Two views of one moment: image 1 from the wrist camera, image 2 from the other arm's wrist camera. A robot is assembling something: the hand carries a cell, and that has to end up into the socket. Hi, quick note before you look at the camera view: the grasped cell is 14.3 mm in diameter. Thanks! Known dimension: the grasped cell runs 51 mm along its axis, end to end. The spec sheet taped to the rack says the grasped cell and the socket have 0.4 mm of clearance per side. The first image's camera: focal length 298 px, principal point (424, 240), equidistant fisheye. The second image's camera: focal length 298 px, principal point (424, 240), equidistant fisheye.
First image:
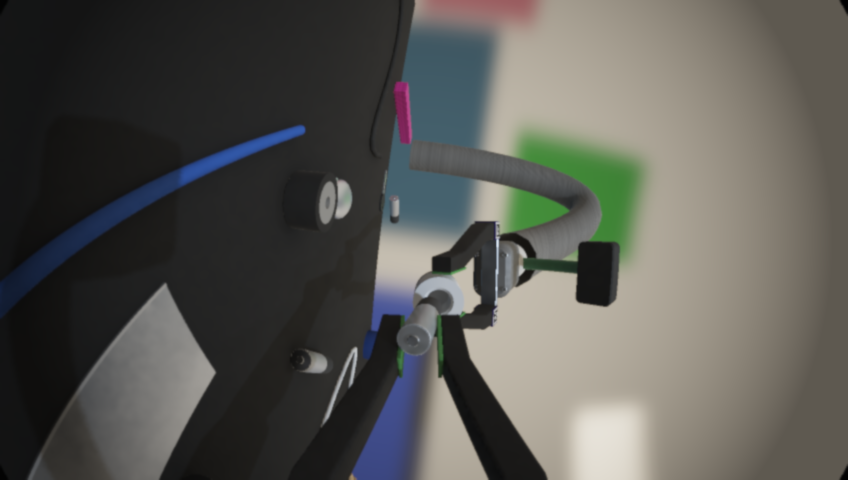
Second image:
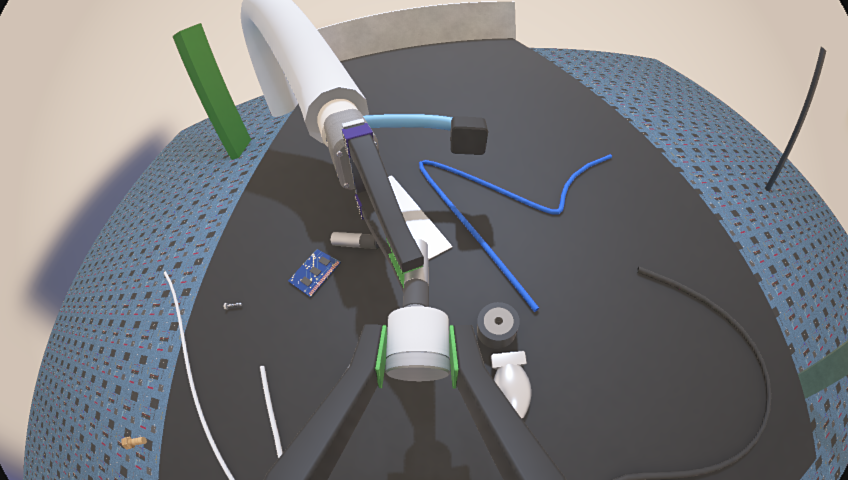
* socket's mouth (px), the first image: (438, 302)
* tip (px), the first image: (429, 308)
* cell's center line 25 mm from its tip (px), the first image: (422, 321)
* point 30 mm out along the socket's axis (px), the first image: (440, 317)
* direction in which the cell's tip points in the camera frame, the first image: [0.15, -0.04, 0.99]
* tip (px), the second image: (415, 310)
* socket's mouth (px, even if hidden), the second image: (418, 319)
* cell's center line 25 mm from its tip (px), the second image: (416, 275)
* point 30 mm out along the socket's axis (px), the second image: (418, 270)
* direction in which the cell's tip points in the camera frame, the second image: [-0.01, 0.68, -0.73]
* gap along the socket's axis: 8 mm
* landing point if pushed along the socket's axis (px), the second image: (415, 323)
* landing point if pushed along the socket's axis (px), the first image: (429, 305)

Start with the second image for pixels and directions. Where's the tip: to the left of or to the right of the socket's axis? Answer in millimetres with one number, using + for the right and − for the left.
-1

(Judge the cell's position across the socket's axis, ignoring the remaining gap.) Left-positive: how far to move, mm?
-1 mm

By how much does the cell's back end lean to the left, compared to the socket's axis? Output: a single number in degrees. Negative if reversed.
-1

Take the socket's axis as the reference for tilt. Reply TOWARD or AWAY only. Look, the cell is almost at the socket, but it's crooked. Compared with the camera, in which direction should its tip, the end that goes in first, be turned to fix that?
AWAY

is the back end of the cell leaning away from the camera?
yes

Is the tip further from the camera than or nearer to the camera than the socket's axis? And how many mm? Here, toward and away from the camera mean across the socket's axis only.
5 mm further

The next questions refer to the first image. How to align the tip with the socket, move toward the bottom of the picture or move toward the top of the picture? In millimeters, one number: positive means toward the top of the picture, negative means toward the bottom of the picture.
2

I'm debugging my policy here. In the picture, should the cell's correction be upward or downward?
Upward
